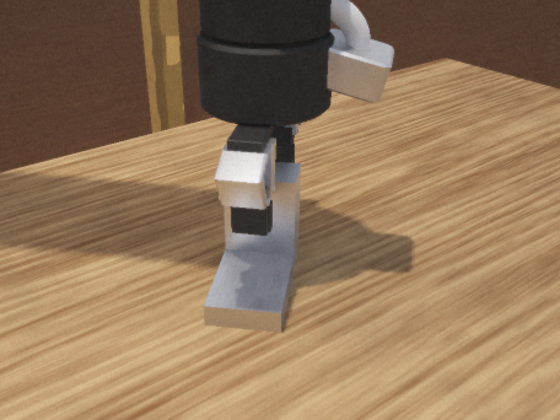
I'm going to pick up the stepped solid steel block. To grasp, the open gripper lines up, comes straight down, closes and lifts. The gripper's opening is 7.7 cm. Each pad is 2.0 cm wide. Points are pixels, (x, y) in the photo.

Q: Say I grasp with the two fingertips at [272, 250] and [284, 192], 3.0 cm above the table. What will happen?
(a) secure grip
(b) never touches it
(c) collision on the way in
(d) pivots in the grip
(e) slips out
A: a
